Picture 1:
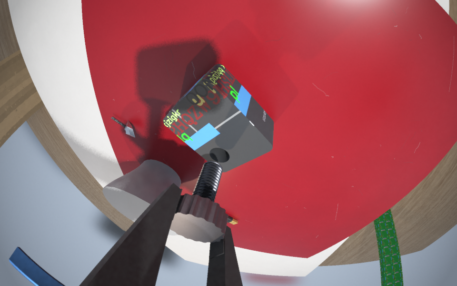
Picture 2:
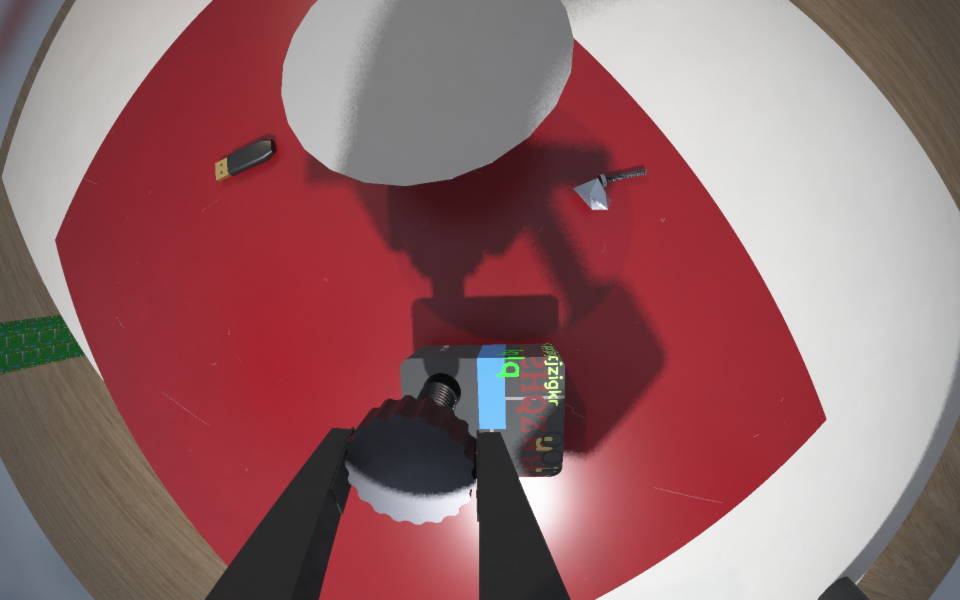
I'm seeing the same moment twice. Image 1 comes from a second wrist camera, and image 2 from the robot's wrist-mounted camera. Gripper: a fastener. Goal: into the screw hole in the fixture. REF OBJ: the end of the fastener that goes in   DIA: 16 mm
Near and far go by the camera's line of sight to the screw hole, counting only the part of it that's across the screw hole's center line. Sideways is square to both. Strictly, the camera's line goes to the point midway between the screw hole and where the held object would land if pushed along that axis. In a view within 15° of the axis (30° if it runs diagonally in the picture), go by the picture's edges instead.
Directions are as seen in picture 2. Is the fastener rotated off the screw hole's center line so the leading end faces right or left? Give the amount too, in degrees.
left, 4°

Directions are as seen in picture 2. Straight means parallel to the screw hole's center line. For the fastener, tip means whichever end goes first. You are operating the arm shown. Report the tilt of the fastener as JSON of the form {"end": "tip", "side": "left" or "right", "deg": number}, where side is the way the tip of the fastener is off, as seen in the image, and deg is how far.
{"end": "tip", "side": "left", "deg": 4}

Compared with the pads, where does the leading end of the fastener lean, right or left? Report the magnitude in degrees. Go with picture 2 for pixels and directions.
right, 3°

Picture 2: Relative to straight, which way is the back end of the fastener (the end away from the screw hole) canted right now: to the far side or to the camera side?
Far side

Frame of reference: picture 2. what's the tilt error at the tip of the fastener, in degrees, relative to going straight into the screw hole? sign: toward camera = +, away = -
+4°

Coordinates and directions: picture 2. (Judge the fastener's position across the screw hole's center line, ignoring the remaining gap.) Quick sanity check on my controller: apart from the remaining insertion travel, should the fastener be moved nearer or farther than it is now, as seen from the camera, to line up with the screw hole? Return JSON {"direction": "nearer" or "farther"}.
{"direction": "farther"}

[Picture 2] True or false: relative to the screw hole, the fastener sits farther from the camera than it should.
False

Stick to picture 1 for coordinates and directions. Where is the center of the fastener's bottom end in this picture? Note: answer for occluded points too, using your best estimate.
[213, 167]

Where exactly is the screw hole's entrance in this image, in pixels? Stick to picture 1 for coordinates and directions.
[219, 155]

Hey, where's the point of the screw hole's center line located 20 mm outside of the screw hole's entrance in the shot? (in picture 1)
[213, 173]

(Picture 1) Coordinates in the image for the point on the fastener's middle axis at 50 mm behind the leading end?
[195, 223]

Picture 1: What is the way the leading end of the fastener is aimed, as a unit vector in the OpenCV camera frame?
[0.17, -0.60, 0.78]

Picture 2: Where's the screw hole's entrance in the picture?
[441, 391]

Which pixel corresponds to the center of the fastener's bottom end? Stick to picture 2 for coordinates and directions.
[437, 399]

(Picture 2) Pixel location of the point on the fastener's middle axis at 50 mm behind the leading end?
[410, 466]

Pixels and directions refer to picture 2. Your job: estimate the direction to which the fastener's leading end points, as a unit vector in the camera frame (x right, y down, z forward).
[0.06, -0.16, 0.99]

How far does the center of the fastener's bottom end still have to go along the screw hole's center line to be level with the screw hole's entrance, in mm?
14 mm

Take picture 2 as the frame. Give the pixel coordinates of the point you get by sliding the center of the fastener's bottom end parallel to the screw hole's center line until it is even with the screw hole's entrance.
[444, 389]

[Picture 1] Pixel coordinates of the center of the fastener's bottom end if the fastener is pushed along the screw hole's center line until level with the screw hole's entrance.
[217, 155]
